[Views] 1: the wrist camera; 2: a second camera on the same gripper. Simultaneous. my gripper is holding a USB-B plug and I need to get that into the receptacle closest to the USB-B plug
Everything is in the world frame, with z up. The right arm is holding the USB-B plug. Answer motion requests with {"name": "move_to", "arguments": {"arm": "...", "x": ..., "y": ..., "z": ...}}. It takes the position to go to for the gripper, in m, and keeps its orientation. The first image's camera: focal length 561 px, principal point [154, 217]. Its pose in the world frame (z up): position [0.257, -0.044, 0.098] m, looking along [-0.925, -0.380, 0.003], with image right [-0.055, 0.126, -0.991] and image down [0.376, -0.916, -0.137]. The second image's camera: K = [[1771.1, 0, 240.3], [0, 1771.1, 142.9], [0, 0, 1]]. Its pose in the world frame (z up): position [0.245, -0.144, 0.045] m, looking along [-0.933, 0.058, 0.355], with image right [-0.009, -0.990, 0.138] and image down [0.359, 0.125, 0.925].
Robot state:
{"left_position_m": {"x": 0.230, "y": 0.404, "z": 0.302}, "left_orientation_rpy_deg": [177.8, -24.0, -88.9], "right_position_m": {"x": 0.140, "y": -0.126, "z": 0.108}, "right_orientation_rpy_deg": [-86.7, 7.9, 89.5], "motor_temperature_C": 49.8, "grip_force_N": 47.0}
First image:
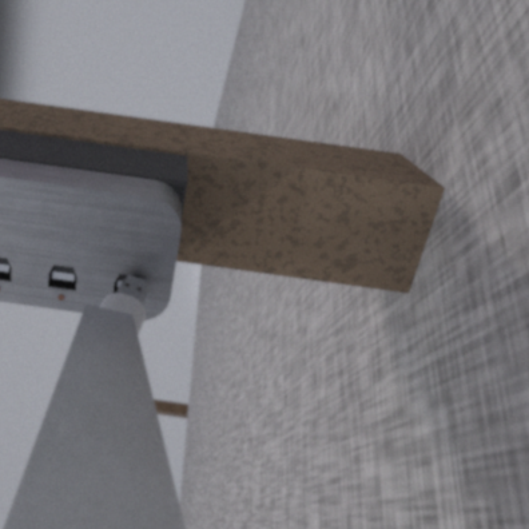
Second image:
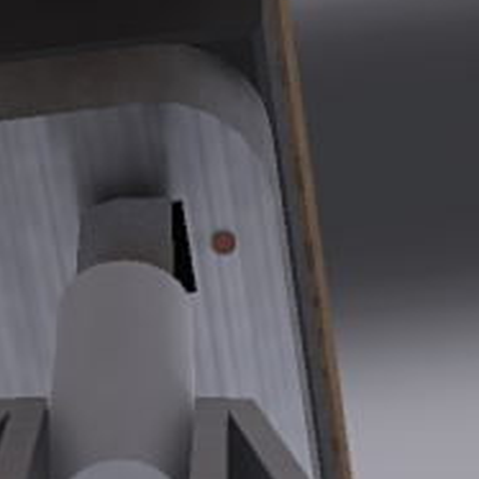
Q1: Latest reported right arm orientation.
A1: [-86.7, 7.9, 89.5]

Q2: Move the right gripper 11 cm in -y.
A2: {"name": "move_to", "arguments": {"arm": "right", "x": 0.140, "y": -0.236, "z": 0.108}}
